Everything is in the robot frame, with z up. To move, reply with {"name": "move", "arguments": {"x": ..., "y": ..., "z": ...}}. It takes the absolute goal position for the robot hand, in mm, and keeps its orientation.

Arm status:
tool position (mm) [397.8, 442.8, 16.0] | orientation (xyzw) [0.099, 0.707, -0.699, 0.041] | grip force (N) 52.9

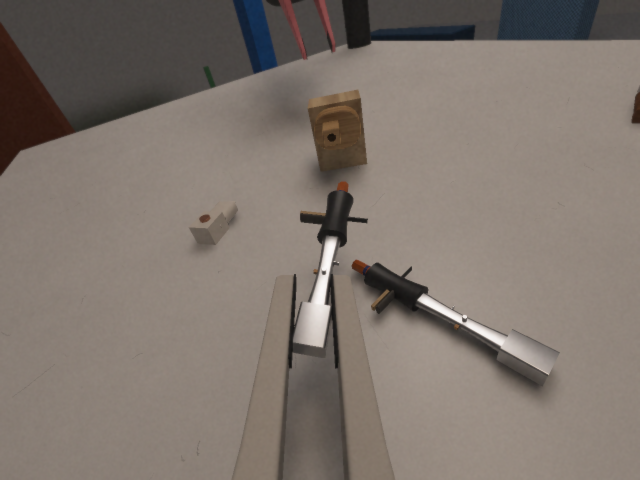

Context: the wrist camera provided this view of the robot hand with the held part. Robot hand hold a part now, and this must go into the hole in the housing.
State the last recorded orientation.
[0.099, 0.707, -0.699, 0.041]

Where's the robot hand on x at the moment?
397.8

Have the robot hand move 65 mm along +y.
{"name": "move", "arguments": {"x": 397.8, "y": 507.8, "z": 16.0}}
